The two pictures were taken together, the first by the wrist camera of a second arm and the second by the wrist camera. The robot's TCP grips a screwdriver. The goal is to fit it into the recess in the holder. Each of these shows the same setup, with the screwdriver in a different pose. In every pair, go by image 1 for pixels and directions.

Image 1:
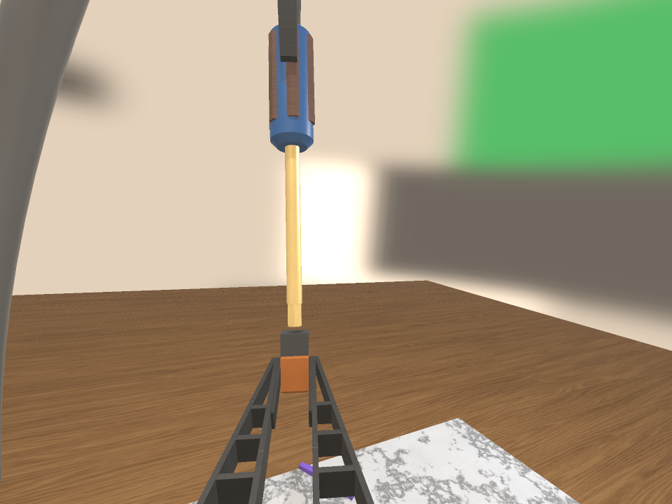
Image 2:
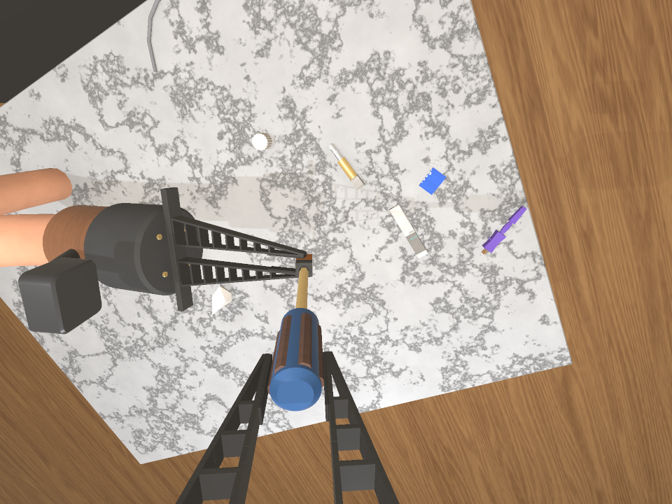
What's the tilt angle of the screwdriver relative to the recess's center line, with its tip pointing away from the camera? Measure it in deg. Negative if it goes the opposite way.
0.0

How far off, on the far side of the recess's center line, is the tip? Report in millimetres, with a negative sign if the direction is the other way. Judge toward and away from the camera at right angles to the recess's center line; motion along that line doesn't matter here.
0.0

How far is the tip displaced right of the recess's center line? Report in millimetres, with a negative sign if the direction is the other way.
0.0

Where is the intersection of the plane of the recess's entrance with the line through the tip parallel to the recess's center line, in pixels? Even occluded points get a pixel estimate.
[294, 331]

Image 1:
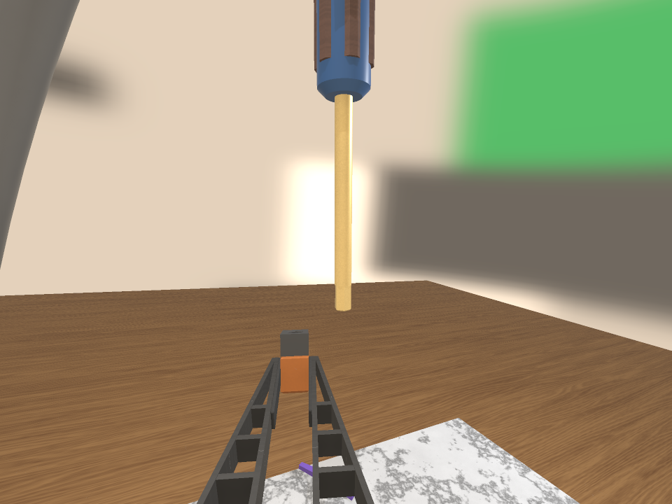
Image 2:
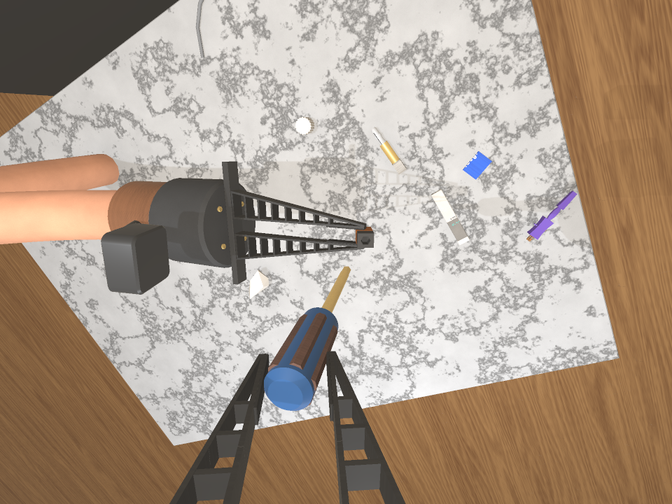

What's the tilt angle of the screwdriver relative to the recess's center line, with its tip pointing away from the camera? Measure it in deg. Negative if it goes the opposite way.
+12.2

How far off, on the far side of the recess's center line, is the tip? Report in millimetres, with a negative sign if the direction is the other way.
-14.5

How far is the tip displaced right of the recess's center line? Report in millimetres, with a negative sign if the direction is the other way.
+20.1

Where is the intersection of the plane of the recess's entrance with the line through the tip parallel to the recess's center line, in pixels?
[343, 335]

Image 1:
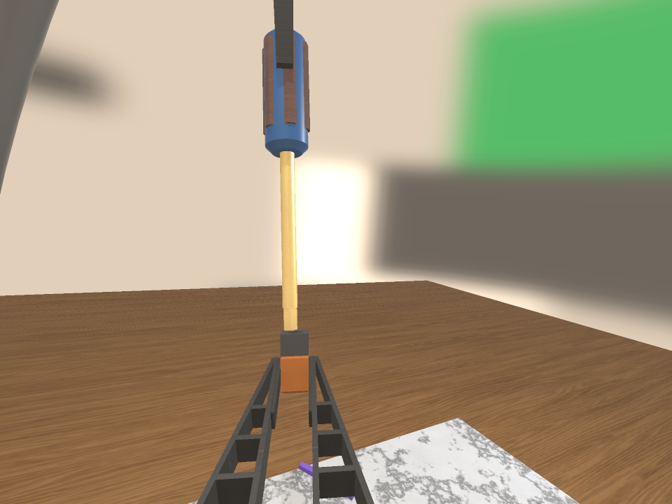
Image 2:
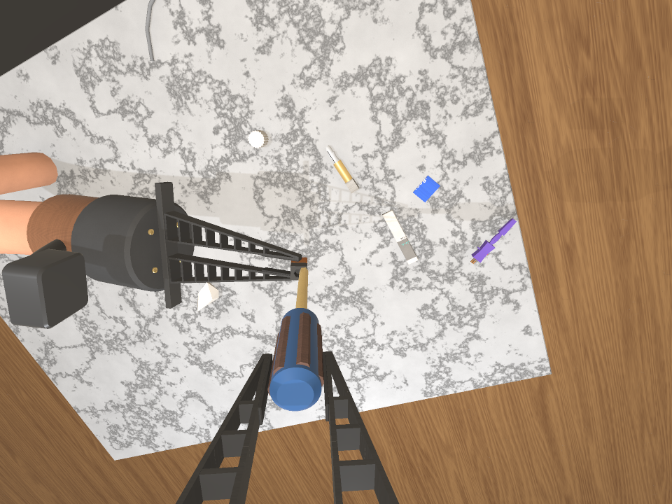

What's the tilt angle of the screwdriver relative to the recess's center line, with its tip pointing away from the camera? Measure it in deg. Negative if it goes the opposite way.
+1.3

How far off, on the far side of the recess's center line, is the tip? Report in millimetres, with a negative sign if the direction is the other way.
+4.0

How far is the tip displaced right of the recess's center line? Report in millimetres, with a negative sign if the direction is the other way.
-1.9

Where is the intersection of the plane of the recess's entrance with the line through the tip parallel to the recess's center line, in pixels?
[290, 330]

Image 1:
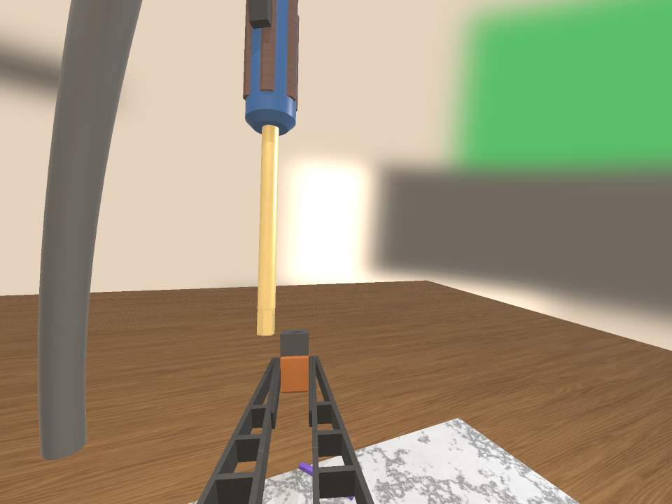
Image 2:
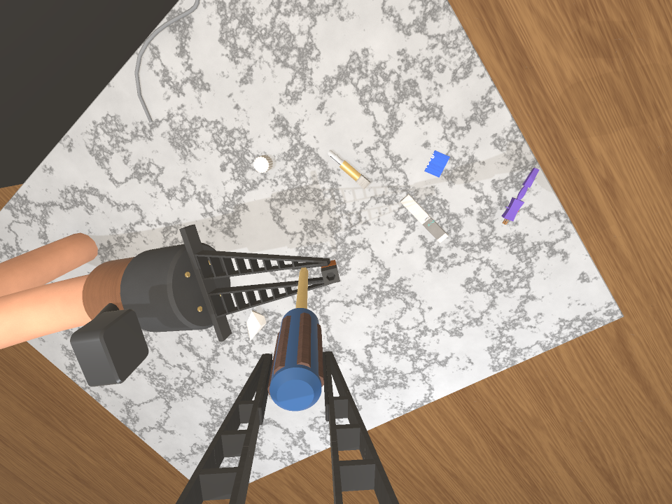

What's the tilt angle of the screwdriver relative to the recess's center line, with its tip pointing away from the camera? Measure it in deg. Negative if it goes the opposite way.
+0.7

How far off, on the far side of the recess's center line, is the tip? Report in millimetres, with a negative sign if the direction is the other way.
-17.9

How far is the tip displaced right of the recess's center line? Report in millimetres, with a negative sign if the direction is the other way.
-11.6

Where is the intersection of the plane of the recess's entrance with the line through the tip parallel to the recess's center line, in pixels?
[265, 339]

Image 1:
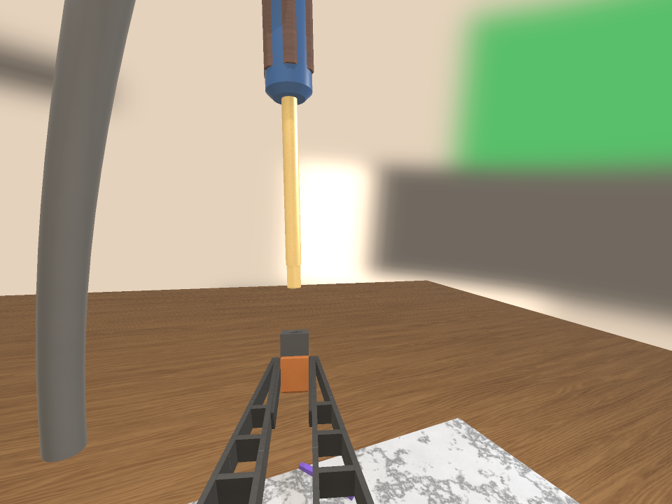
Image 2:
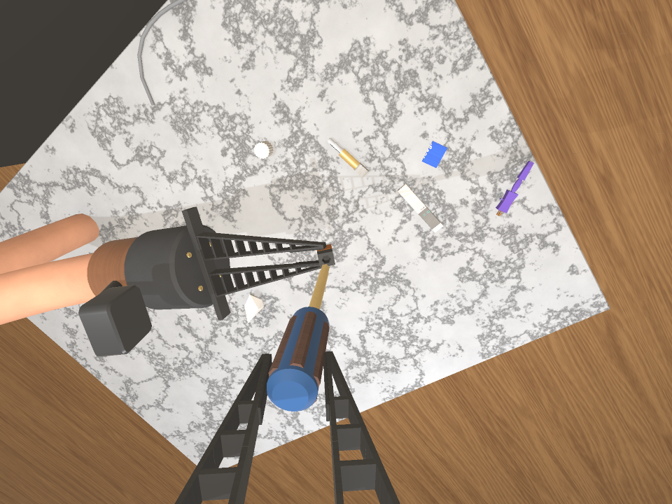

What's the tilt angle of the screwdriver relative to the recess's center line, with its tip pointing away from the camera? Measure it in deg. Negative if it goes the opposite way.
+7.8

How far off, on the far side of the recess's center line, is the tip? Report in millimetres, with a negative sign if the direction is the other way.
-1.5

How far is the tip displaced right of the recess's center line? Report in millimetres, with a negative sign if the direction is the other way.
0.0

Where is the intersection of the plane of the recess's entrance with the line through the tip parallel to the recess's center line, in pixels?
[294, 332]
